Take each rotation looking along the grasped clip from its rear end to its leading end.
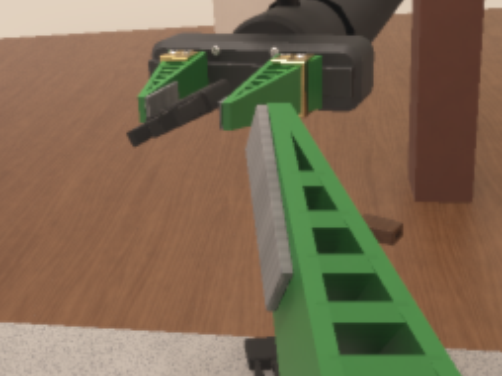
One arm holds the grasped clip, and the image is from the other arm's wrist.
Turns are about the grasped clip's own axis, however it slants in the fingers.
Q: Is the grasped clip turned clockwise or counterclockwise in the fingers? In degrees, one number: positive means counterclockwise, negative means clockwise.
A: -26.8

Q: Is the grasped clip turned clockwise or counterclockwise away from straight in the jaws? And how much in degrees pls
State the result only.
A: Clockwise, 26.8°
